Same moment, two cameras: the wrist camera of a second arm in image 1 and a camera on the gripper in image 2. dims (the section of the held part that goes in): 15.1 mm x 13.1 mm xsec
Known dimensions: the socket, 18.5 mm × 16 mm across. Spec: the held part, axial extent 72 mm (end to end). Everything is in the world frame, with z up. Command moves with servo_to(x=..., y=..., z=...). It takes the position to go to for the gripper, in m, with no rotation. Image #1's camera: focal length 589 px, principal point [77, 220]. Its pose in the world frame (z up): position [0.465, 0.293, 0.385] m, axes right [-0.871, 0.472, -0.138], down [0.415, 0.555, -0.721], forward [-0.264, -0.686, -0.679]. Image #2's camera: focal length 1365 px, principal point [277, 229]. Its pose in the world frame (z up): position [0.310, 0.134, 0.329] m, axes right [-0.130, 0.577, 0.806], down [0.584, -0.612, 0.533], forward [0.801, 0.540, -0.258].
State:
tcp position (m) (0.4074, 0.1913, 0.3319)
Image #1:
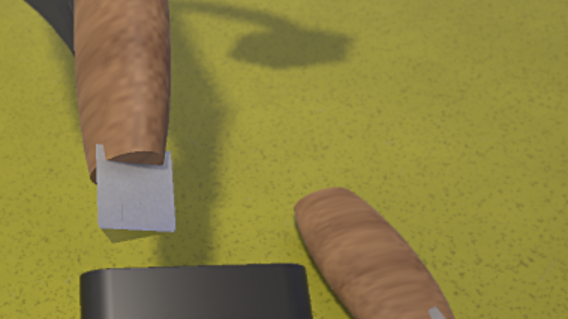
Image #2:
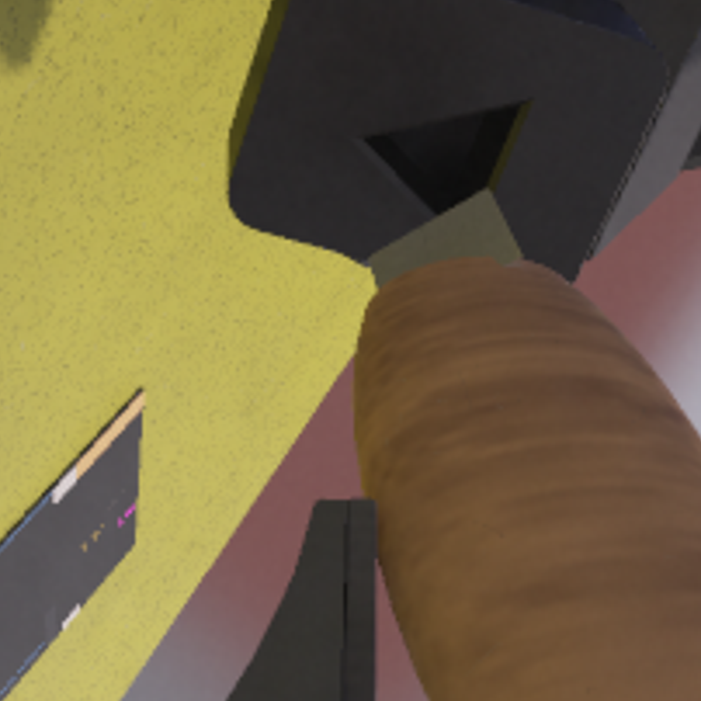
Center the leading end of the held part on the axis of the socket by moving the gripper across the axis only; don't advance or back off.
servo_to(x=0.4026, y=0.1938, z=0.3313)
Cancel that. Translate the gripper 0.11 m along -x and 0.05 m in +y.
servo_to(x=0.2974, y=0.2413, z=0.3319)
